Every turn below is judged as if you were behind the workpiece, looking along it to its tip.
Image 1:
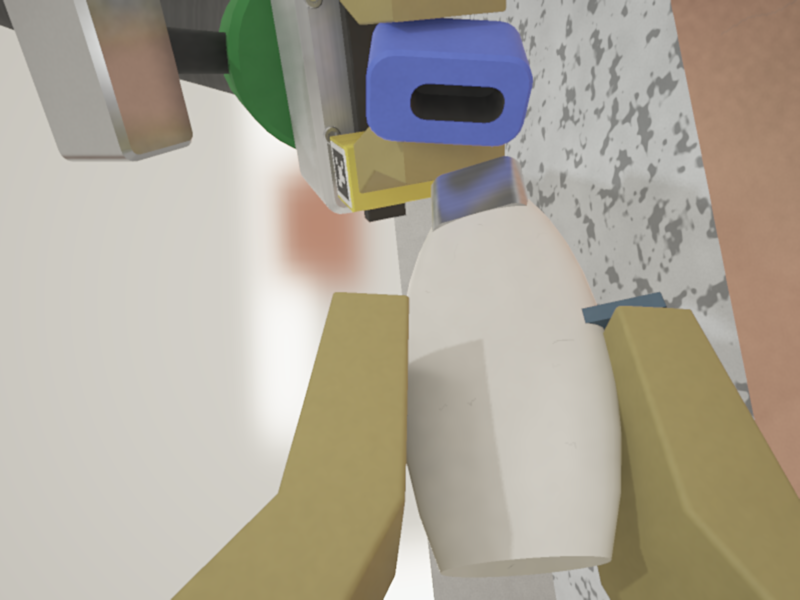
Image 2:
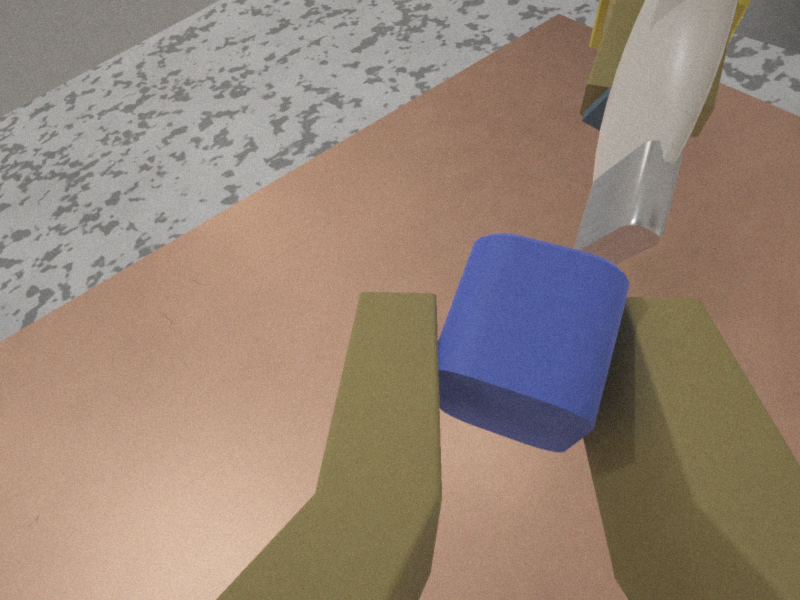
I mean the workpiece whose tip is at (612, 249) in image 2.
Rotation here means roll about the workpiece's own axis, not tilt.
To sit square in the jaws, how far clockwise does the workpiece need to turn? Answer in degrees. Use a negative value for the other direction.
24

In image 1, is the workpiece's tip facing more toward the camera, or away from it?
away
